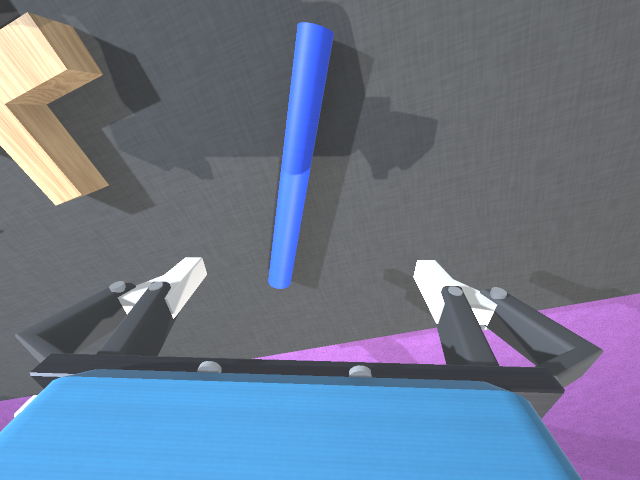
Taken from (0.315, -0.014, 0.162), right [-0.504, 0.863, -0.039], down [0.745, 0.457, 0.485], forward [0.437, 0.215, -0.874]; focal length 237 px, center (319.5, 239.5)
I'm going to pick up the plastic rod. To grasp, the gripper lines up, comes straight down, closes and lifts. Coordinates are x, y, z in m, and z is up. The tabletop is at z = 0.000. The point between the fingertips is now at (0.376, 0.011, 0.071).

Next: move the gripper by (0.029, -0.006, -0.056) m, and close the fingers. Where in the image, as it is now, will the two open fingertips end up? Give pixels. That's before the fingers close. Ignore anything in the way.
(220, 245) and (356, 247)

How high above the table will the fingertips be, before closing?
0.015 m

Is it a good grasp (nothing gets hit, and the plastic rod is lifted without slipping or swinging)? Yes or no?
No

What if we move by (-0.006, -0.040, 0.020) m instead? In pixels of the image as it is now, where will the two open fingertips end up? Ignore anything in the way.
(76, 239) and (353, 242)

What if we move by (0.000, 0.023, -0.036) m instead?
(267, 249) and (426, 250)

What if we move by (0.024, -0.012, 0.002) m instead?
(165, 291) and (363, 294)

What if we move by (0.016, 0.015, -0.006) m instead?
(228, 293) and (413, 296)
